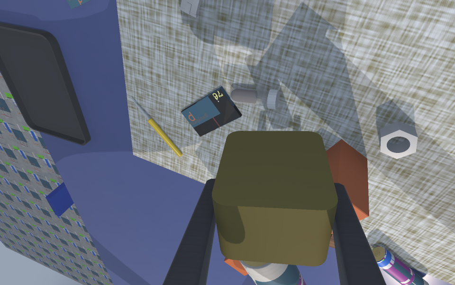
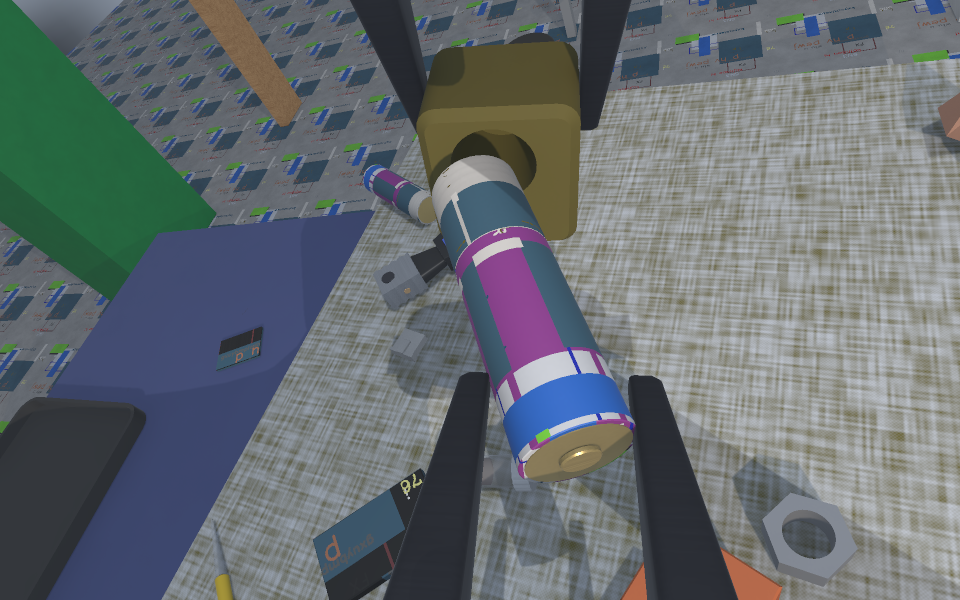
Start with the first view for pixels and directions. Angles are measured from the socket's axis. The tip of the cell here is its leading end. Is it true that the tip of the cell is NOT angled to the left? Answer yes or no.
no

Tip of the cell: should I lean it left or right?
Right.

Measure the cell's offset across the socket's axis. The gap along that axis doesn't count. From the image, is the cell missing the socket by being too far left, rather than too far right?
Yes
